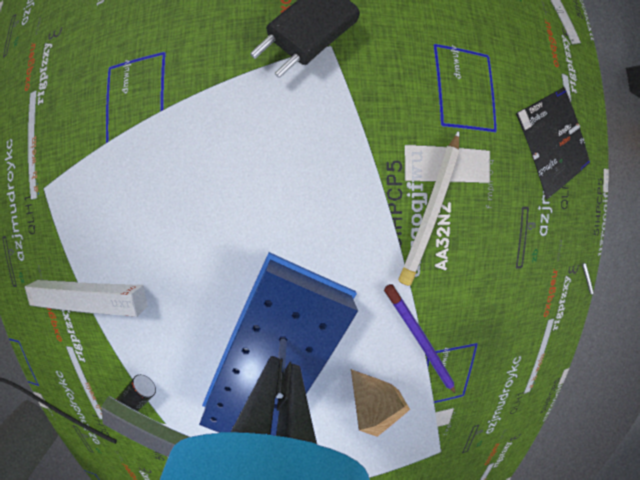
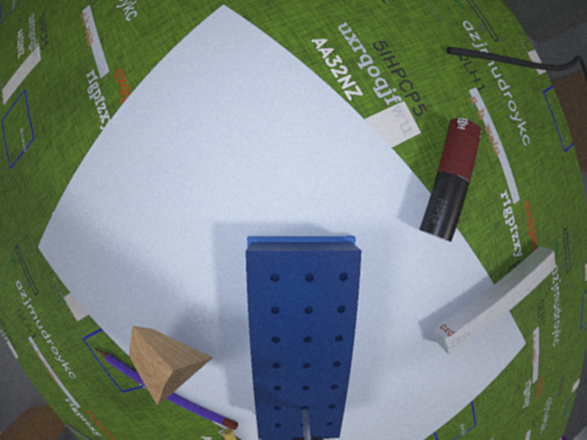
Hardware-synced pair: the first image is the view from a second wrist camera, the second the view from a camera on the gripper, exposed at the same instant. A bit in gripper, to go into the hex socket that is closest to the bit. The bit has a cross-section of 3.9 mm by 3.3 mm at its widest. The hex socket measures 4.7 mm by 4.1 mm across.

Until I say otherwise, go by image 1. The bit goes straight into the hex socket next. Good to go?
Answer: Yes. It's lined up and straight, so push it straight in.

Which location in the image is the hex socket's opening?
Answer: (283, 339)

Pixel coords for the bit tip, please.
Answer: (283, 341)

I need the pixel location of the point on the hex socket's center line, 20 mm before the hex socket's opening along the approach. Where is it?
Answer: (281, 360)

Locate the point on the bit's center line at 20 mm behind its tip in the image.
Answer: (281, 362)

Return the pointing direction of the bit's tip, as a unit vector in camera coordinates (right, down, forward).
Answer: [-0.05, -0.24, 0.97]

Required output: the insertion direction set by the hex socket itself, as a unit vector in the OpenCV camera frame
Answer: [-0.05, -0.22, 0.97]

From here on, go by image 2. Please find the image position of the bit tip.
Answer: (305, 410)

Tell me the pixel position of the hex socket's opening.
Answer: (304, 408)

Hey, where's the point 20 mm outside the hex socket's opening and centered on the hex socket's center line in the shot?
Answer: (306, 432)

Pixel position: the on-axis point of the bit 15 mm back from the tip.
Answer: (306, 428)

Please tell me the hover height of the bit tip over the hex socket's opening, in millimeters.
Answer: 2.1

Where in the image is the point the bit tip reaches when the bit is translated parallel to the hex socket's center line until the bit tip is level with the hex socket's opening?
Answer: (304, 408)

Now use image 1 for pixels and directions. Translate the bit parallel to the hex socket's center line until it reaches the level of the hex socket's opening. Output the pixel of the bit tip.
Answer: (283, 339)
